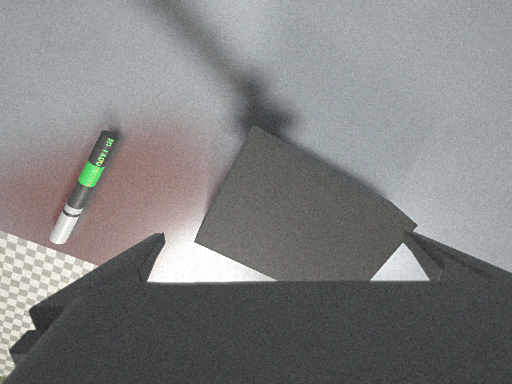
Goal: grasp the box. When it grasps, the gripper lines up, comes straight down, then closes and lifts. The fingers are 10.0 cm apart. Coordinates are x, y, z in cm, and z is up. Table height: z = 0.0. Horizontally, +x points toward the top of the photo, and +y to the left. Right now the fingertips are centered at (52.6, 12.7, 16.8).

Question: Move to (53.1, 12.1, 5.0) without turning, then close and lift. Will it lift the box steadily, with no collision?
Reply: No

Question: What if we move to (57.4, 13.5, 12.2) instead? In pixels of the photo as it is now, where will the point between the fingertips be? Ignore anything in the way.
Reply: (264, 109)

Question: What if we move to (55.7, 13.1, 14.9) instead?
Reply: (274, 154)

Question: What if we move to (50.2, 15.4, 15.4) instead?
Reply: (225, 264)

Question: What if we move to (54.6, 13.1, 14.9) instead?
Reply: (273, 176)

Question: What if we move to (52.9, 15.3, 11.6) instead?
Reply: (232, 186)

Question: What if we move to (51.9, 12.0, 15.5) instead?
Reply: (296, 235)

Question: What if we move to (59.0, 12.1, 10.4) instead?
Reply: (289, 75)
